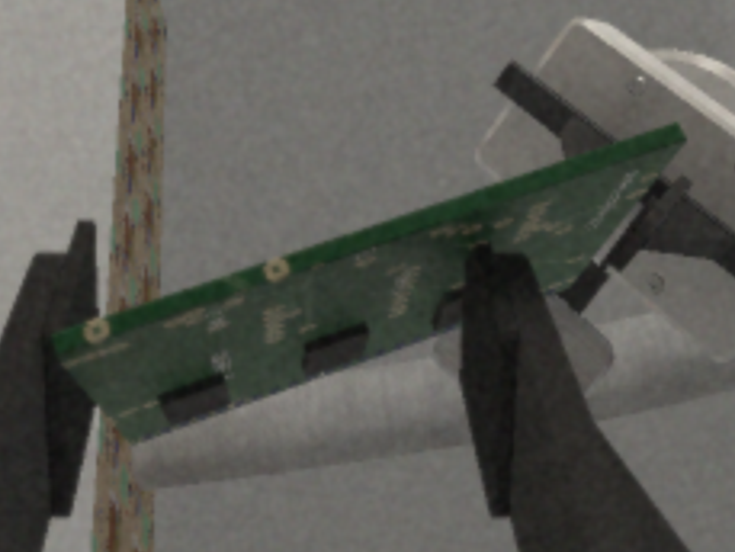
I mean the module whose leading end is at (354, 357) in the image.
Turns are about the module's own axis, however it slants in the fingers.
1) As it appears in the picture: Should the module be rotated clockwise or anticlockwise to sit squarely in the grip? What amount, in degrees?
Clockwise, 18 degrees
